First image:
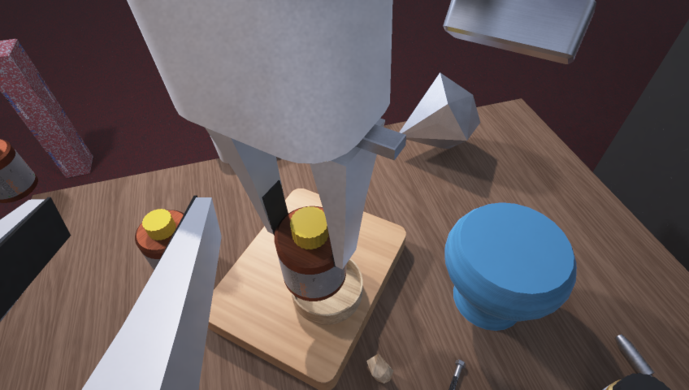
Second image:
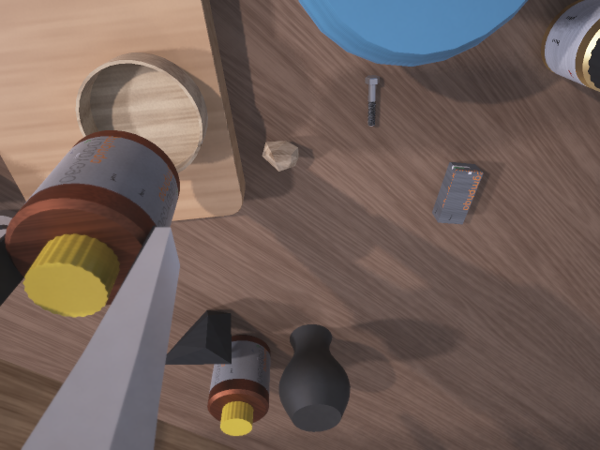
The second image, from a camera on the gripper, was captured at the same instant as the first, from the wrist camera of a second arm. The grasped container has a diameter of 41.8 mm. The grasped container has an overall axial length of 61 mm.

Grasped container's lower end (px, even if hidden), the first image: (314, 272)
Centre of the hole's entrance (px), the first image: (326, 281)
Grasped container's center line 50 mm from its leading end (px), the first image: (310, 232)
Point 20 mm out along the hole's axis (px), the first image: (325, 267)
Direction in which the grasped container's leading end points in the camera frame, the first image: [0.00, 0.61, 0.79]
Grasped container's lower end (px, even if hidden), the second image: (126, 178)
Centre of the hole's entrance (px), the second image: (140, 124)
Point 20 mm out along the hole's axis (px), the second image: (125, 142)
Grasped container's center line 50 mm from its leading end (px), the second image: (81, 263)
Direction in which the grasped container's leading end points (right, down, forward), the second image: [-0.09, -0.59, 0.80]
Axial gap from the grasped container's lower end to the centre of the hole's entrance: 28.7 mm
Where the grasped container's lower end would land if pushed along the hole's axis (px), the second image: (146, 149)
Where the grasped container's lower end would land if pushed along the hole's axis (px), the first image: (317, 293)
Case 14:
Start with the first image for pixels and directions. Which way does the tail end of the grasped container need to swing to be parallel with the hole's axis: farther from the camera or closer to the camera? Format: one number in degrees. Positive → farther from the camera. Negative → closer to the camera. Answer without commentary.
4
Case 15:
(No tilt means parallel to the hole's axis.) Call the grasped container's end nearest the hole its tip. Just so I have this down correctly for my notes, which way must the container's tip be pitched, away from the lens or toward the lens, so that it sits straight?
Toward
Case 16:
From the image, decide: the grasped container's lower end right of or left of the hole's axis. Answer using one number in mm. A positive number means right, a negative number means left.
-7.2
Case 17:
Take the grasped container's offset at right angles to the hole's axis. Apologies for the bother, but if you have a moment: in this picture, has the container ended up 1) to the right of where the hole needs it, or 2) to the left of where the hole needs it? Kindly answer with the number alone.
2
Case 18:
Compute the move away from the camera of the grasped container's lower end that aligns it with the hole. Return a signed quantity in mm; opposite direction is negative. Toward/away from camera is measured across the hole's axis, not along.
8.9
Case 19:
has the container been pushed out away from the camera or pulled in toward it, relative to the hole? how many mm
pulled in toward the camera, 8.9 mm
